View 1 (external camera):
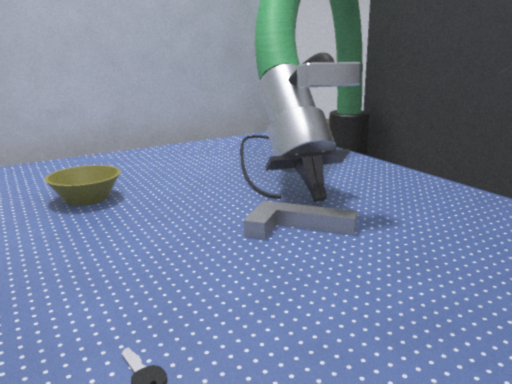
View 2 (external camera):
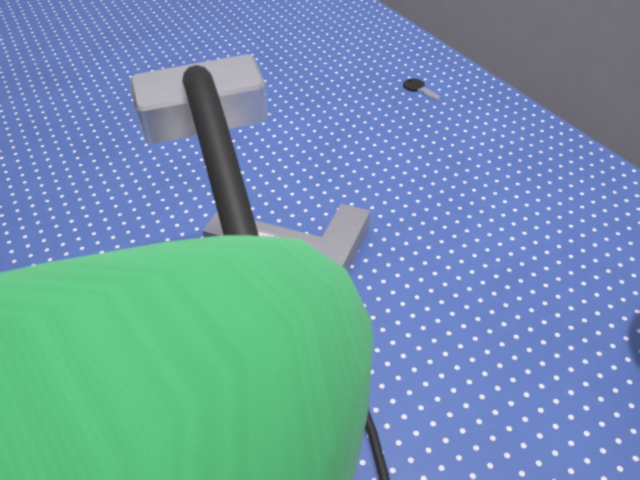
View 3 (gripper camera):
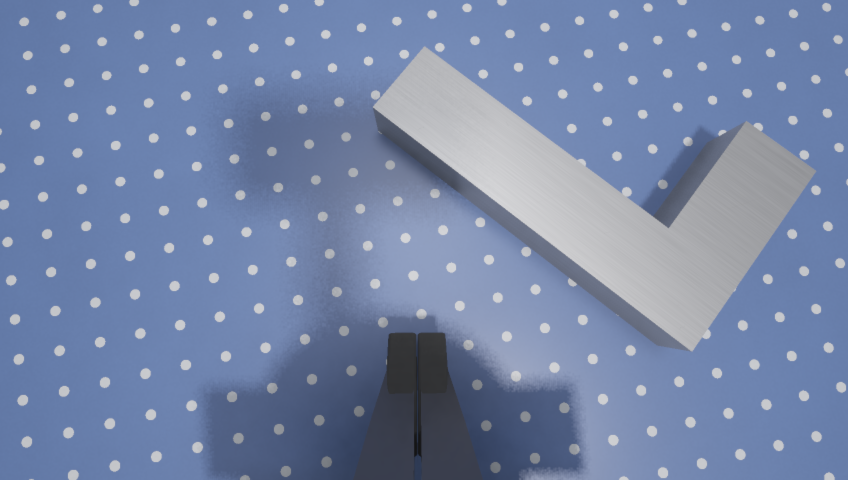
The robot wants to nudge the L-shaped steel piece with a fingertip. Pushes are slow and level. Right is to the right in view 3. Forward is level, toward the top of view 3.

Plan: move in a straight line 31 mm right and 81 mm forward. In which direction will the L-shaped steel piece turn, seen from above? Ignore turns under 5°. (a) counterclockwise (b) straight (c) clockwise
c

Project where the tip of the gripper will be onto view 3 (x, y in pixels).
(525, 58)

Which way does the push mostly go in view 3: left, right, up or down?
up

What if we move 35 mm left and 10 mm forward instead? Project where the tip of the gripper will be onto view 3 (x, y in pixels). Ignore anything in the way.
(284, 308)
